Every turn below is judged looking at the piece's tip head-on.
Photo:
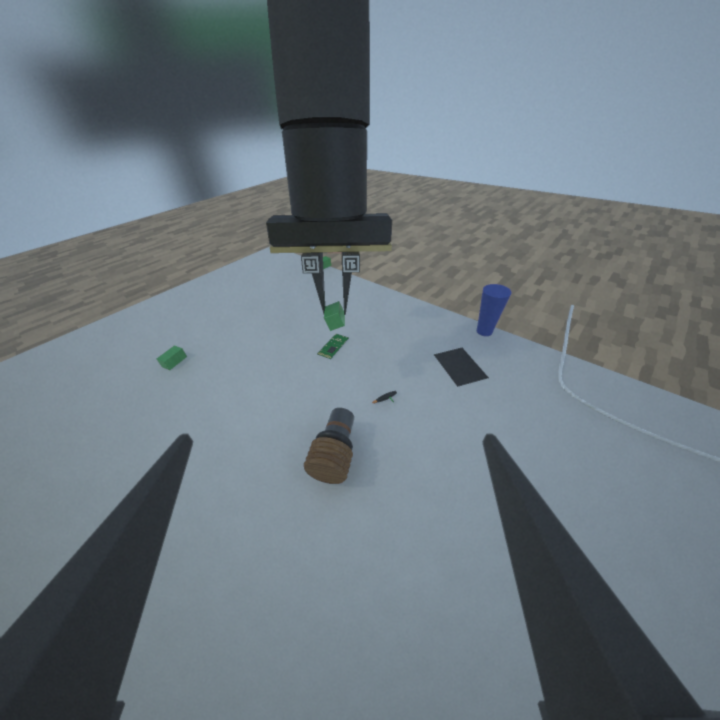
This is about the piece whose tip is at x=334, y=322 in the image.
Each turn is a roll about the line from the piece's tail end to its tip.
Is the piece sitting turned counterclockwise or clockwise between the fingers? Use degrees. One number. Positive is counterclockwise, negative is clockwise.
21
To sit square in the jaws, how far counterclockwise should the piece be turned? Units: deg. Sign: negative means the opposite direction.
-21
